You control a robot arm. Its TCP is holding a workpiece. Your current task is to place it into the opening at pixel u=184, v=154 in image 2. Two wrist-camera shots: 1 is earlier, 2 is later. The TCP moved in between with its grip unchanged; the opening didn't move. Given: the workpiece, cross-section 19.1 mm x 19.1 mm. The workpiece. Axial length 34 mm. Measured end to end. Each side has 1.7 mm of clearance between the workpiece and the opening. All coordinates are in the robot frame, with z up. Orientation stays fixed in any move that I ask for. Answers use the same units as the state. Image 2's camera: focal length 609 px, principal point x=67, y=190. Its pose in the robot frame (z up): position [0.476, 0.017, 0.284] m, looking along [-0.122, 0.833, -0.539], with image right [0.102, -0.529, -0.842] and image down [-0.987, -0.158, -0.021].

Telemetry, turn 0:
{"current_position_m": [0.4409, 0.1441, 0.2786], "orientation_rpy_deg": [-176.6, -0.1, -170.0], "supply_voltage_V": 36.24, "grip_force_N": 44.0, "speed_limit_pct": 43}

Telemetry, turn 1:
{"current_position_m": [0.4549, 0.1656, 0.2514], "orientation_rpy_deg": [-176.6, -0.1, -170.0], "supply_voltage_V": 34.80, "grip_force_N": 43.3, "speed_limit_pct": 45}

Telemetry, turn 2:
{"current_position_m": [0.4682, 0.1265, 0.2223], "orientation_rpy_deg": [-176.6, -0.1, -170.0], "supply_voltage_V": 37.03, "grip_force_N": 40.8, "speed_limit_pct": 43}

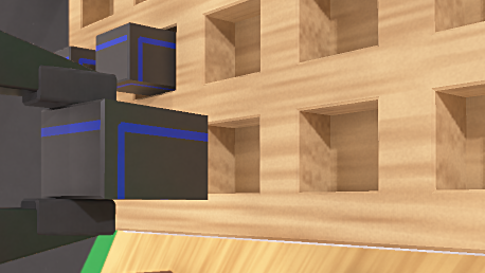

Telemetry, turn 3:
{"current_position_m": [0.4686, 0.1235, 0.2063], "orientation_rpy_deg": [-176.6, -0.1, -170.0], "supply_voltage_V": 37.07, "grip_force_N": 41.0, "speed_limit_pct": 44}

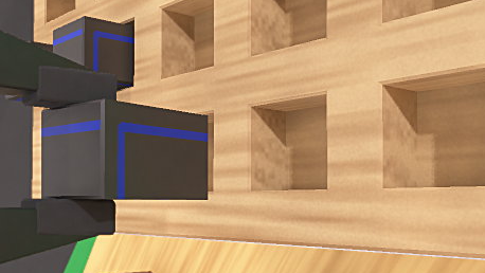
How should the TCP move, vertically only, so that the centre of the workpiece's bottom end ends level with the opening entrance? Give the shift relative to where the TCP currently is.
[0.0000, 0.0000, -0.0274]
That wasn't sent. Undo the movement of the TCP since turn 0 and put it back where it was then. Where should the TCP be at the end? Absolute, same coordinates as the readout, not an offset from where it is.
[0.4409, 0.1441, 0.2786]
